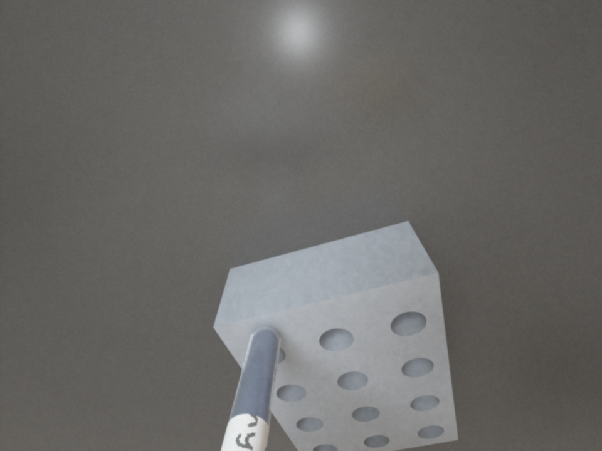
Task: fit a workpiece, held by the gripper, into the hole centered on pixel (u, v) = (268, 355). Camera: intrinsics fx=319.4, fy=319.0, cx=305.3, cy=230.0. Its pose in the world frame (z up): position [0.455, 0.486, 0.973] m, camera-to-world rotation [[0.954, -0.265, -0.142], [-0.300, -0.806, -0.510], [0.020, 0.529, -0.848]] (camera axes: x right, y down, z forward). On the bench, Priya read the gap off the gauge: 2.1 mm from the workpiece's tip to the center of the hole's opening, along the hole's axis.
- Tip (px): (266,337)
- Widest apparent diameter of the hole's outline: 34 px
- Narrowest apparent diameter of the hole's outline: 21 px
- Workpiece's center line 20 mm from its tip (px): (256,384)
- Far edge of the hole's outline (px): (267,365)
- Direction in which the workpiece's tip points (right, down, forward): [0.02, -0.38, 0.92]
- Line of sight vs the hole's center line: 53.4 degrees
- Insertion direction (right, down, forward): [-0.02, -0.53, 0.85]
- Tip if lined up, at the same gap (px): (268,360)
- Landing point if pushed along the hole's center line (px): (266,333)
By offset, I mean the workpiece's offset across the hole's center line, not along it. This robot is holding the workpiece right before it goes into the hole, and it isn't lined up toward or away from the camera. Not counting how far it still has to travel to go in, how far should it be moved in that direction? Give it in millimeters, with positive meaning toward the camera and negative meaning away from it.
-12.3 mm
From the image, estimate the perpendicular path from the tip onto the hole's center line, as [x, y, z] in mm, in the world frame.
[-3.6, -11.9, 0.0]
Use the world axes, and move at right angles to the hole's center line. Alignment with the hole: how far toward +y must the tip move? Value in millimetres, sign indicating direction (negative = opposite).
-11.9
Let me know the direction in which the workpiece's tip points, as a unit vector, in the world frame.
[-0.01, -0.17, -0.99]
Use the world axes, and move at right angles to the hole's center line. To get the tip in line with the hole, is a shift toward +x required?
No
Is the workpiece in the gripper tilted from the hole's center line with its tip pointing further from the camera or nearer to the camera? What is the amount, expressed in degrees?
9.2 degrees further
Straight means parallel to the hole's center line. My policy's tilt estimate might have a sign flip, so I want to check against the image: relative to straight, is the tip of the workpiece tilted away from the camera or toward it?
The tip is tilted away from the camera.
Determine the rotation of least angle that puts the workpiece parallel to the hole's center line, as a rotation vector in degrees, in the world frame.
[10, -1, 0]
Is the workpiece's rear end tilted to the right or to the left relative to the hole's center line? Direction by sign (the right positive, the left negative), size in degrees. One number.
-3.5
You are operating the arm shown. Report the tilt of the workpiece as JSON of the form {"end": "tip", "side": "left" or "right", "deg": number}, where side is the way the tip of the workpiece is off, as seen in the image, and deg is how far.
{"end": "tip", "side": "right", "deg": 3.5}
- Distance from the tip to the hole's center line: 12.4 mm
